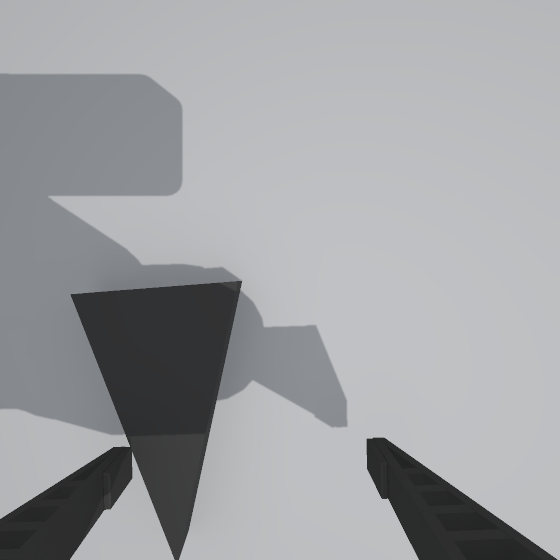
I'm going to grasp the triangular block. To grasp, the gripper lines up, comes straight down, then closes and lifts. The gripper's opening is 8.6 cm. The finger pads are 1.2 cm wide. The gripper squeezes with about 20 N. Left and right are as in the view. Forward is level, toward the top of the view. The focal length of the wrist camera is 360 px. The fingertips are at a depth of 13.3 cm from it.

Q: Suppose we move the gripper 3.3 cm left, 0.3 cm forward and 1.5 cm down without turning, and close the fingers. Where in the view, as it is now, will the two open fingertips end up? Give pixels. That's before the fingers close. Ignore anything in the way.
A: (64, 435) and (276, 427)

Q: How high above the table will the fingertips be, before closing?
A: 0.8 cm

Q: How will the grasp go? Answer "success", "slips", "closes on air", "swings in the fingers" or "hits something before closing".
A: success

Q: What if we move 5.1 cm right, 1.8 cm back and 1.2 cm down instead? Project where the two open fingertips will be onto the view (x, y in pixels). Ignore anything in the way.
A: (273, 490) and (484, 482)

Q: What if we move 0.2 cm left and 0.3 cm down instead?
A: (130, 458) and (360, 450)
